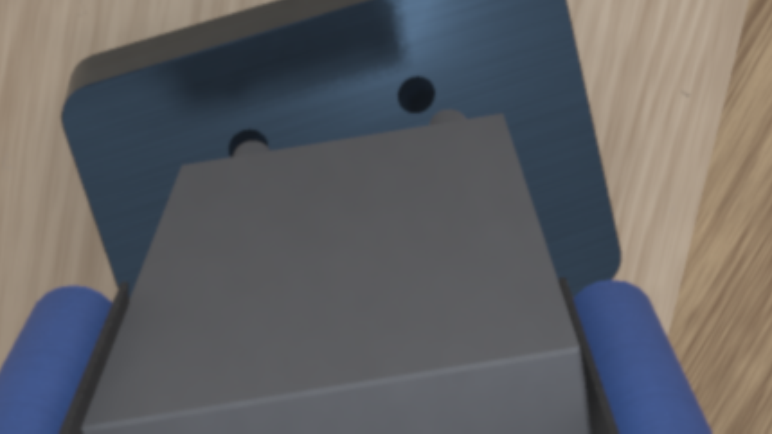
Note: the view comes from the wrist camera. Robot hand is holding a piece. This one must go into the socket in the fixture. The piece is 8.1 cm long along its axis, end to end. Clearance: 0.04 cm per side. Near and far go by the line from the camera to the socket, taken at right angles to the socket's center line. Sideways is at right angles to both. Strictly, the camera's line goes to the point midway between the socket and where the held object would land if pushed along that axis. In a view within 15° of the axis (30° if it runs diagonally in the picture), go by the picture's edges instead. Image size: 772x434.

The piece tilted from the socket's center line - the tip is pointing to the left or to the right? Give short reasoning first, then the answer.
Tip at (350,142)
50 mm back along its center line: (346,292)
If it were straight, that would be at (414,272)
The difference has a component of 70.4 px to the left
At about 7.5 px/mm, that's 70.4 / 7.5 = 9.4 mm
Its rear end leans asin(9.4 / 50) = 11° that way, so its tip points to the right
Answer: right

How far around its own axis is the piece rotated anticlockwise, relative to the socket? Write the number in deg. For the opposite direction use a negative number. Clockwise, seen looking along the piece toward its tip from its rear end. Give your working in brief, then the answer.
Across its tip, its midline runs from (234,161) to (467,123)
Matched to the socket, that would run from (236,170) to (465,114)
So it's rolled about 5° clockwise
Answer: -5

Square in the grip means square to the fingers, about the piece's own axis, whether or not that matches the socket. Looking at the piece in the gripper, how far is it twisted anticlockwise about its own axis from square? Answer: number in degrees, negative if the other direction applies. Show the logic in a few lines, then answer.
Across its tip, its midline runs from (234,161) to (467,123)
Square in the fingers, that would run from (232,143) to (468,141)
So it's rolled about 9° anticlockwise
Answer: 9

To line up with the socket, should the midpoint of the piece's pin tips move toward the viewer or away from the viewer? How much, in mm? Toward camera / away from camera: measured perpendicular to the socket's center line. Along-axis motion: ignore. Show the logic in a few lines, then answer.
Tip at (350,142), socket at (333,121)
Gap along the axis ≈ 24.3 mm
Pushed straight in, it lands at (330,99)
Its miss has a component of 20.6 px toward the viewer
Scale that way ≈ 4.66 px/mm
Offset = 20.6 / 4.66 = 4.4 mm
Answer: away, 4.4 mm

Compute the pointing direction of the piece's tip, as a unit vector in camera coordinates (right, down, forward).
[-0.03, -0.23, 0.97]

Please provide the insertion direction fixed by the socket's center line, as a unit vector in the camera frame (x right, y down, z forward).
[-0.22, -0.18, 0.96]

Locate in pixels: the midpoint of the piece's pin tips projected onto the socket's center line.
(354,166)
